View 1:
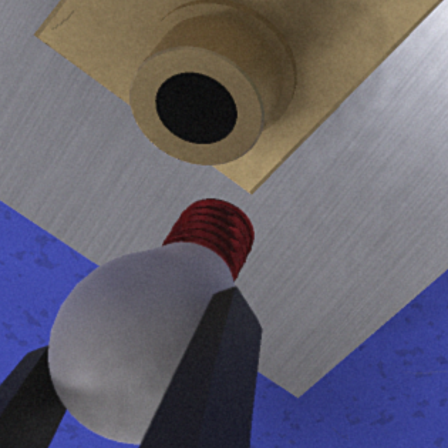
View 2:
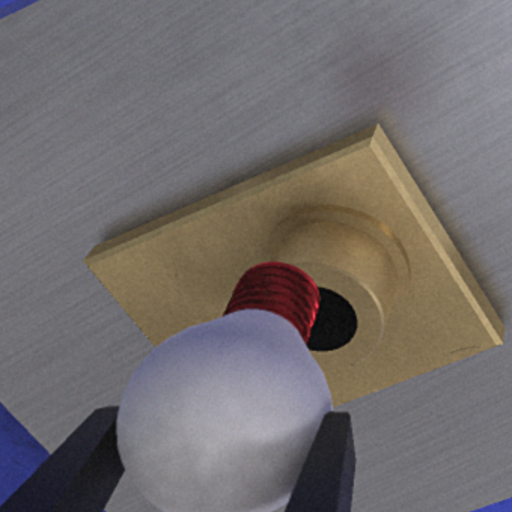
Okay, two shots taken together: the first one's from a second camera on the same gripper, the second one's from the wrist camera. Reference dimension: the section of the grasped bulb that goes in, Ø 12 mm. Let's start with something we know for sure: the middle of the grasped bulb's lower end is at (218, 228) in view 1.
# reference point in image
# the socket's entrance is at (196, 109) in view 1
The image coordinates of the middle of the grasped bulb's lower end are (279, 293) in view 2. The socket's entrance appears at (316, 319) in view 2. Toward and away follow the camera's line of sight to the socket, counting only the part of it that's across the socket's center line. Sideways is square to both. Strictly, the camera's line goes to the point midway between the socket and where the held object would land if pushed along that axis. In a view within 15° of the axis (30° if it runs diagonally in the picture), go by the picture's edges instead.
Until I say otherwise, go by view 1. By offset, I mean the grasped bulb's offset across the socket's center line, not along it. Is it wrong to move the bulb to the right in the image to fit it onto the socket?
Yes

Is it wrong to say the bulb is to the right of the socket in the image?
No

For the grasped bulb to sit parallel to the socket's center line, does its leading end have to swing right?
no

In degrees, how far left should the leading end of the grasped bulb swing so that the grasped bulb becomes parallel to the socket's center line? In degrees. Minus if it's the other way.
+2

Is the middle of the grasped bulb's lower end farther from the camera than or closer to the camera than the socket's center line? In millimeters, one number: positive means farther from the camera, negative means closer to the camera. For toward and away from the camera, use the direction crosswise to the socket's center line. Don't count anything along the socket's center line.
+8.4

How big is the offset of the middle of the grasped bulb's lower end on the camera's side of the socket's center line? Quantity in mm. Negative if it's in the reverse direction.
-8.4
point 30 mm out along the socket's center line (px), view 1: (127, 214)
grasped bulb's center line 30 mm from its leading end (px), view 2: (220, 439)
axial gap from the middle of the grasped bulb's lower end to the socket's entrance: 13.8 mm
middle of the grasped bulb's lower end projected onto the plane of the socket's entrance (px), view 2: (303, 243)
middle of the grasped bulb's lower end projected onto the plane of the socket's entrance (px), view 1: (242, 181)

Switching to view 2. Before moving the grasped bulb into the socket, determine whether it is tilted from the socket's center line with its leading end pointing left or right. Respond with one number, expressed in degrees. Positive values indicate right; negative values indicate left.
-2

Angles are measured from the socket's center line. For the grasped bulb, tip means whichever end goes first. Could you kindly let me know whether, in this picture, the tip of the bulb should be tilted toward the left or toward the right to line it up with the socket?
The tip should be tilted toward the right.
